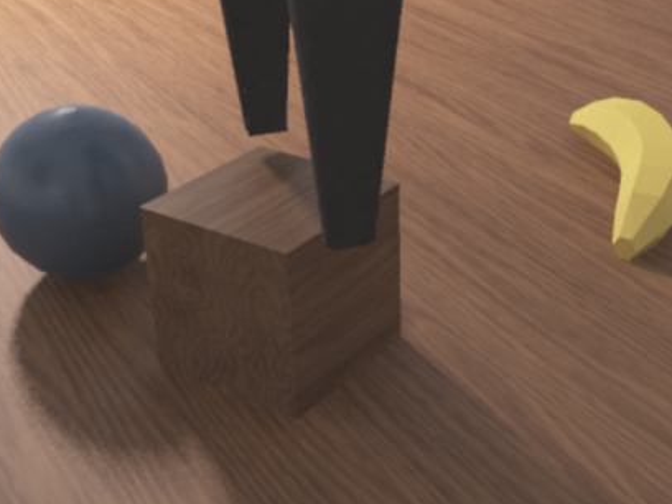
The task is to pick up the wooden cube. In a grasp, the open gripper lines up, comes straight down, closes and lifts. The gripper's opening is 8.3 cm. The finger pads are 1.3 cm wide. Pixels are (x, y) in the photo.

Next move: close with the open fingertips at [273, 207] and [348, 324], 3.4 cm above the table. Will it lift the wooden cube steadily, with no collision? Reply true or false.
false
